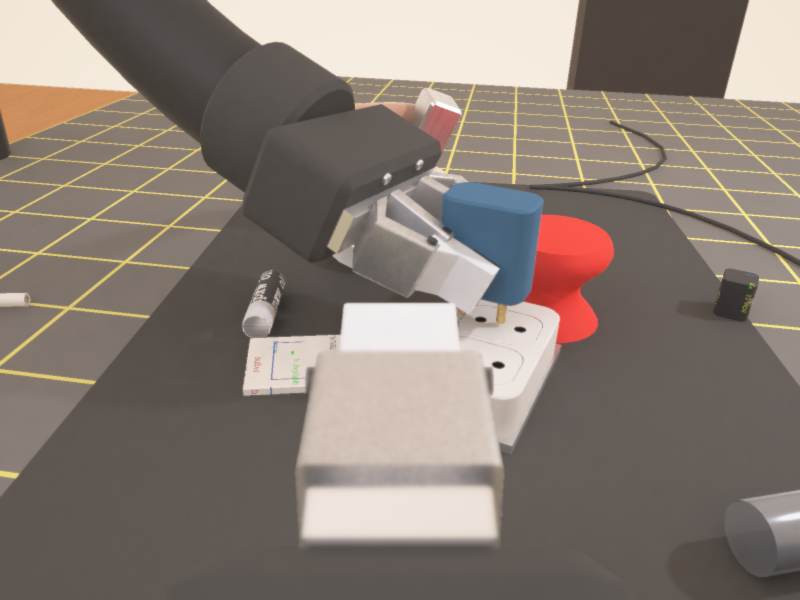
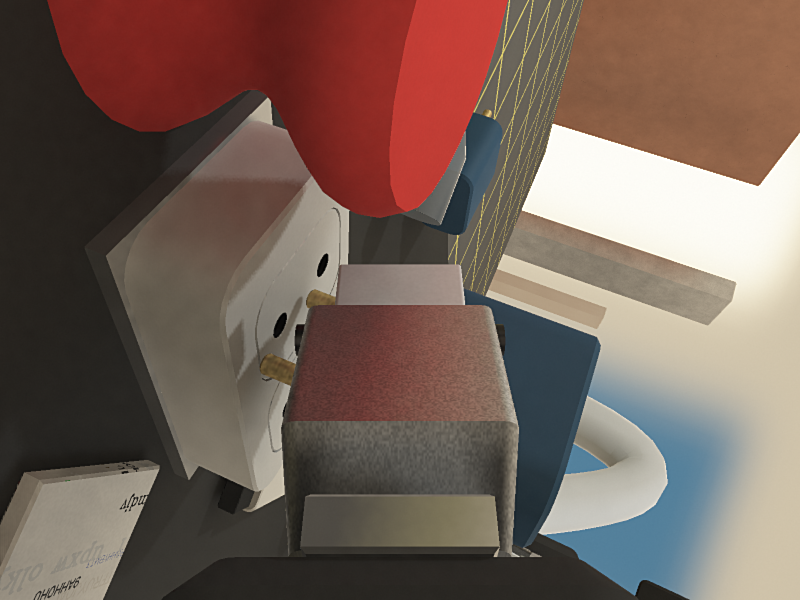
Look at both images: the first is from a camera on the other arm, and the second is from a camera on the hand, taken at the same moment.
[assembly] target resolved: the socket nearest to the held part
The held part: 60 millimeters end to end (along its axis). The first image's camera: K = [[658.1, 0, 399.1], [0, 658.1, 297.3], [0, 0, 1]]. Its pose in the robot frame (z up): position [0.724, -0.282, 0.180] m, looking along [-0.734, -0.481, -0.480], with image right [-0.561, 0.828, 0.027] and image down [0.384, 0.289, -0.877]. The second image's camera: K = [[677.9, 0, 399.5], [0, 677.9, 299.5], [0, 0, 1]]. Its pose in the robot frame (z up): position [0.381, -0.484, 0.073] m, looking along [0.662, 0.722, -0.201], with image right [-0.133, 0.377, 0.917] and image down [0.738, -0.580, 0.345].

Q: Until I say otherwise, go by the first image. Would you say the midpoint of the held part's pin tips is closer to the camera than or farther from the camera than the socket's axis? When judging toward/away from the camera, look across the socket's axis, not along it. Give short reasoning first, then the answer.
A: The first image: tip at (481, 317), socket at (500, 324)
The second image: tip at (287, 328), socket at (302, 294)
Let g be the gap along the axis, d the offset away from the first image's camera, and s the offset to the right in the first image
s ≈ -9.1 mm
In the first image it looks 2.4 mm out along the axis: 0.86 g + 0.5 d + 0.01 s = 2.4
In the second image it looks -0.2 mm out along the axis: 0.94 g - 0.31 d + 0.12 s = -0.2
Solving: g = 1.7 mm, d = 2.1 mm
Final answer: Farther
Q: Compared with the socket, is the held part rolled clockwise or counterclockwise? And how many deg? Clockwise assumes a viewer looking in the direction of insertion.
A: Clockwise, 1°
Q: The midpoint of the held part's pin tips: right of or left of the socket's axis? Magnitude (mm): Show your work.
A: Tip at (481, 317), socket at (500, 324)
Gap along the axis ≈ 1.6 mm
Pushed straight in, it lands at (480, 320)
Its miss has a component of 19.9 px left
Scale that way ≈ 2.17 px/mm
Offset = 19.9 / 2.17 = 9.2 mm
Final answer: Left, 9.2 mm
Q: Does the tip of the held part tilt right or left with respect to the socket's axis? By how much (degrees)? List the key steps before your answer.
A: Tip at (481, 317)
50 mm back along its center line: (491, 216)
If it were straight, that would be at (491, 216)
The difference has a component of 0.0 px right
At about 2.35 px/mm, that's 0.0 / 2.35 = 0.0 mm
Its back end leans asin(0.0 / 50) = 0° that way
Final answer: 0°
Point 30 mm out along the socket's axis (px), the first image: (507, 266)
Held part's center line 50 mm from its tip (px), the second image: (517, 421)
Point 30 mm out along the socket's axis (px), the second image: (431, 344)
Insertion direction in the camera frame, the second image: [-0.92, -0.35, 0.20]
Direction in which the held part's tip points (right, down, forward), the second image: [-0.92, -0.35, 0.20]
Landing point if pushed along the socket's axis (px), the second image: (280, 326)
